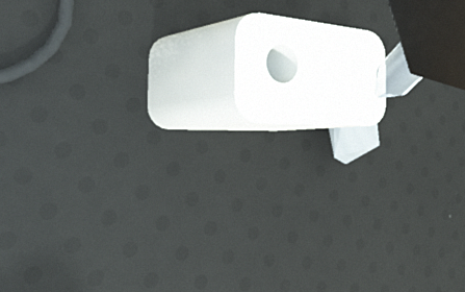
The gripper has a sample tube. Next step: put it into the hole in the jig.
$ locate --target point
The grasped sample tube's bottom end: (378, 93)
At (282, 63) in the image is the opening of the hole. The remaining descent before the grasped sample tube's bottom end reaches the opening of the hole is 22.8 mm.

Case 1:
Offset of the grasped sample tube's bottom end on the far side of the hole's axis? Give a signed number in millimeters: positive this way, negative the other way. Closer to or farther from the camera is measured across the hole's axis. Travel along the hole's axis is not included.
10.4
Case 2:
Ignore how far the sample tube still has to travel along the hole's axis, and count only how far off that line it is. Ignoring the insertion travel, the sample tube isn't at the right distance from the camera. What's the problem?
It's too far from the camera.
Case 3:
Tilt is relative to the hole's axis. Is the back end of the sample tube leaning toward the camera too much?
Yes
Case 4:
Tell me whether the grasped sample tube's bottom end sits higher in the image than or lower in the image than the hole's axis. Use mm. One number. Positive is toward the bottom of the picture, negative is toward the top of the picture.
10.5
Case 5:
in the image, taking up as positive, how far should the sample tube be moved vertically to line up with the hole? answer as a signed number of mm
+10.5 mm
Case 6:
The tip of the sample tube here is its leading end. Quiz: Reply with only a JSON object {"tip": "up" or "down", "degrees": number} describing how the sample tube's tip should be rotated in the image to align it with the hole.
{"tip": "up", "degrees": 24.1}
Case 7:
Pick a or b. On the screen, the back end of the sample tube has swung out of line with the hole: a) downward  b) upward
b
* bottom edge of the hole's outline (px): (284, 83)
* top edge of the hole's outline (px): (279, 44)
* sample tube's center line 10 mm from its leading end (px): (397, 74)
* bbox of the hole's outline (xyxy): [265, 44, 298, 83]
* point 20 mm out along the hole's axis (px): (333, 55)
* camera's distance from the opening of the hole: 17.3 cm
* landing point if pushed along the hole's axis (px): (318, 99)
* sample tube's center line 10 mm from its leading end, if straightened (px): (408, 90)
